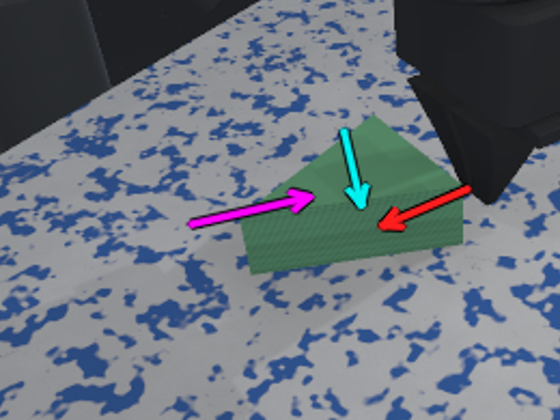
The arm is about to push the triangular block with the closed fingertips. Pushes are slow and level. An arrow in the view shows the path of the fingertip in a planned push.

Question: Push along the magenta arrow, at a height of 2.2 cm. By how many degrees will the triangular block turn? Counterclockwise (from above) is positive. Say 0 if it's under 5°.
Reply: 26
